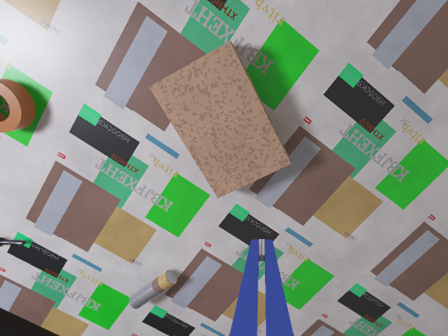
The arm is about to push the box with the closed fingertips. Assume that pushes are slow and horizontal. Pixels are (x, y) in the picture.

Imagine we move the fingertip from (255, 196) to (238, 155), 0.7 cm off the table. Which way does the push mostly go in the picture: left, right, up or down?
up

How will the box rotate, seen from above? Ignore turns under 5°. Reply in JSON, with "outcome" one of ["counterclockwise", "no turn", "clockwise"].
{"outcome": "no turn"}
